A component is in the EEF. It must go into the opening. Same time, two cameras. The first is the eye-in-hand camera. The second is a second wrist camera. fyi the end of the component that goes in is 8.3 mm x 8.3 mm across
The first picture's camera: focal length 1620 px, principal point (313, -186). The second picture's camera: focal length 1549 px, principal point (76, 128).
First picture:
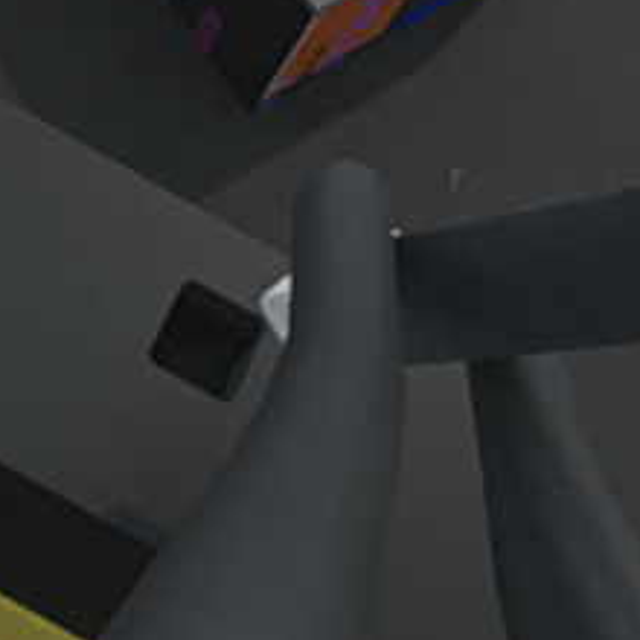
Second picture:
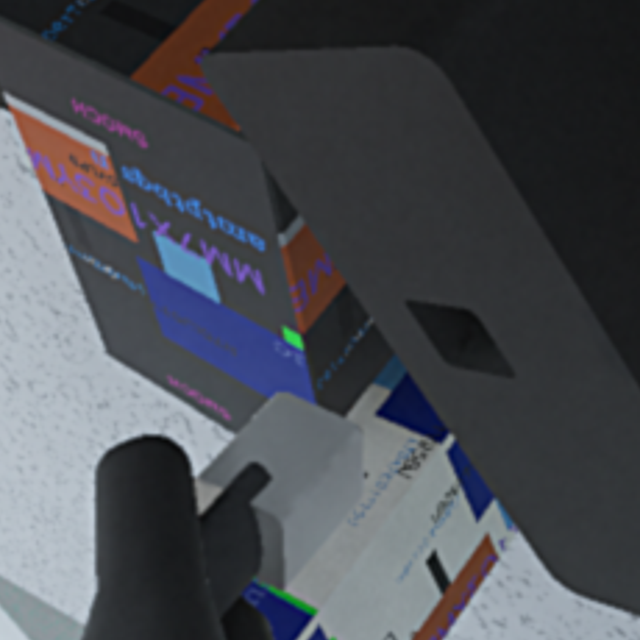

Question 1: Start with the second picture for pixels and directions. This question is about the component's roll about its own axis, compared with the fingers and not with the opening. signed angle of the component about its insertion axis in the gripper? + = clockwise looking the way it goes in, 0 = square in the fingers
+25°

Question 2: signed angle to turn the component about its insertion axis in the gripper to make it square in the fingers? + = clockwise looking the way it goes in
-25°

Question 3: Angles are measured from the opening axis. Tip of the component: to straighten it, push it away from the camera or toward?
Toward

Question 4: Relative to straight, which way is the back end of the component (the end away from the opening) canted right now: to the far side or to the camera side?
Camera side

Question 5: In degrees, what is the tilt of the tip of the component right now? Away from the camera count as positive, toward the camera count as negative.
+16°

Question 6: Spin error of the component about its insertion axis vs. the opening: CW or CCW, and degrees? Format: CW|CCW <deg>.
CW 25

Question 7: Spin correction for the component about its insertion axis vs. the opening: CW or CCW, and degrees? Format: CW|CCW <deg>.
CCW 25

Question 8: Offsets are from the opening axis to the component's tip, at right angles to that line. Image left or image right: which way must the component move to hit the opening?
Image right

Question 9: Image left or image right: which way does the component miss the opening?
Image left

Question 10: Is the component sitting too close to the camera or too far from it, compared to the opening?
Too close

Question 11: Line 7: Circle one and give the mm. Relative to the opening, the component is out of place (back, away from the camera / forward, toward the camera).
Forward, toward the camera, 4 mm
